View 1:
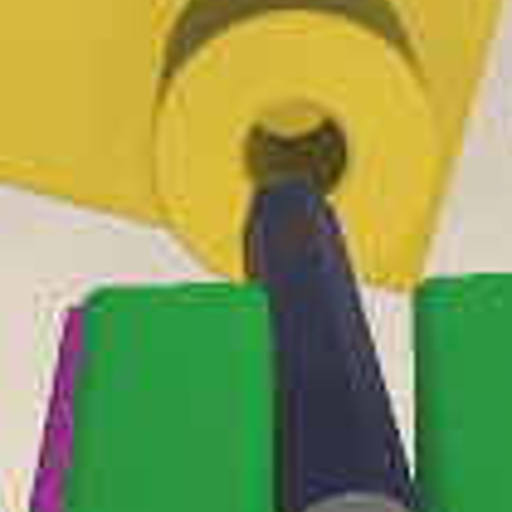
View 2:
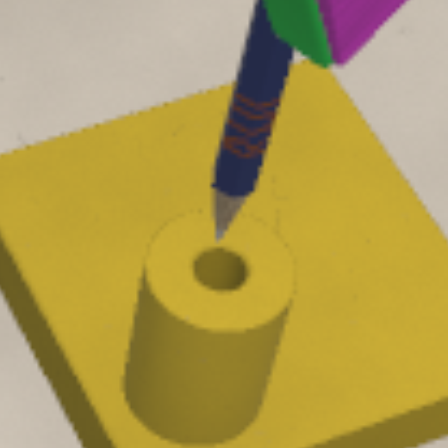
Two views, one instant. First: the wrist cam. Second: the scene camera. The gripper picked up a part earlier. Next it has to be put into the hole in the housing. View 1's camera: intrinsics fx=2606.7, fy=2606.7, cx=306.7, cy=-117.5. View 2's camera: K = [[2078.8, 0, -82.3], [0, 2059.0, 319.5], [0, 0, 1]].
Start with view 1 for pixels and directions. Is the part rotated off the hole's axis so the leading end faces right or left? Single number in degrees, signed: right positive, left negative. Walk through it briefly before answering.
Leading end at (278, 177)
50 mm back along its center line: (316, 365)
If it were straight, that would be at (290, 366)
The difference has a component of 26.0 px right
At about 17.27 px/mm, that's 26.0 / 17.27 = 1.5 mm
Its back end leans asin(1.5 / 50) = 2° that way, so its leading end points left
Answer: -2

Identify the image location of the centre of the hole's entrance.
(295, 155)

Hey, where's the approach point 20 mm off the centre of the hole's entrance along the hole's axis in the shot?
(301, 214)

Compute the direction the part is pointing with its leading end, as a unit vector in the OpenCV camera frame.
[-0.05, -0.11, 0.99]

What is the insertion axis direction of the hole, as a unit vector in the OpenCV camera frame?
[-0.02, -0.11, 0.99]

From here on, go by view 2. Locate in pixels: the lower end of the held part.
(217, 240)

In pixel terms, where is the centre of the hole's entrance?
(220, 267)

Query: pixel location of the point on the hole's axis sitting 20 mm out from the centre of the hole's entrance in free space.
(239, 186)

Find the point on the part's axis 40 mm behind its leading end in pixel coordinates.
(263, 69)

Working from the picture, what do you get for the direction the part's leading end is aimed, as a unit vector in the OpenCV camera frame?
[-0.03, 0.55, 0.84]

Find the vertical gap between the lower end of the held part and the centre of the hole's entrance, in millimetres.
5.9 mm

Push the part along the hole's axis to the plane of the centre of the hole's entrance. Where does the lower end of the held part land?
(212, 263)

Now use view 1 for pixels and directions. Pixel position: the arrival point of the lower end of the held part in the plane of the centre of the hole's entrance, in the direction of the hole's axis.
(277, 161)
